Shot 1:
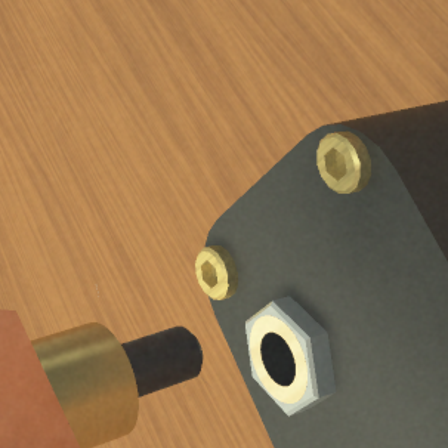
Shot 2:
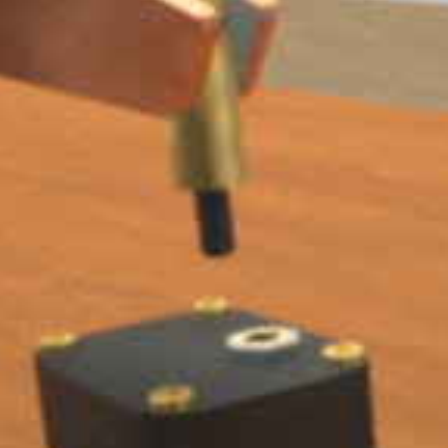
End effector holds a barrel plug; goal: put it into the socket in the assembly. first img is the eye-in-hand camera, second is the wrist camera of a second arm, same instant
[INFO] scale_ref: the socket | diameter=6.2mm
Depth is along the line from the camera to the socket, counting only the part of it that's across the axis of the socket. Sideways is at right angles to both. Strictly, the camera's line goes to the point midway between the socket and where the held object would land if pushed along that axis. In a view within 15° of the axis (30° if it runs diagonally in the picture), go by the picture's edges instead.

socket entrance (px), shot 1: (278, 359)
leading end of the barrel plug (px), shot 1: (191, 349)
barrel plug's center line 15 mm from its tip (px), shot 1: (73, 389)
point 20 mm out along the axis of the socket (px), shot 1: (135, 404)
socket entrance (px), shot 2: (262, 337)
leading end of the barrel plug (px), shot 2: (218, 255)
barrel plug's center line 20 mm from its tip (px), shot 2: (203, 126)
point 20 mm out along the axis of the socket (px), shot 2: (249, 215)
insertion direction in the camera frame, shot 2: [0.09, 0.95, 0.29]
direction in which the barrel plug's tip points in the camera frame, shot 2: [0.10, 0.96, 0.26]
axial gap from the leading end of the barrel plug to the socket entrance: 15.3 mm
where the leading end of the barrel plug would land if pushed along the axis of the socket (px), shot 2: (229, 349)
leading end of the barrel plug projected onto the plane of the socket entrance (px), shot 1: (301, 317)

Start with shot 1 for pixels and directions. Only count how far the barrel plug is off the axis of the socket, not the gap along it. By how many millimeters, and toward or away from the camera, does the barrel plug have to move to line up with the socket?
6.8 mm away from the camera.

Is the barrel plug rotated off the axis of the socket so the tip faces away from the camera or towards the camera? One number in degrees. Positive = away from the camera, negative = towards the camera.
0

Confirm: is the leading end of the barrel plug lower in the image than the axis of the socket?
no
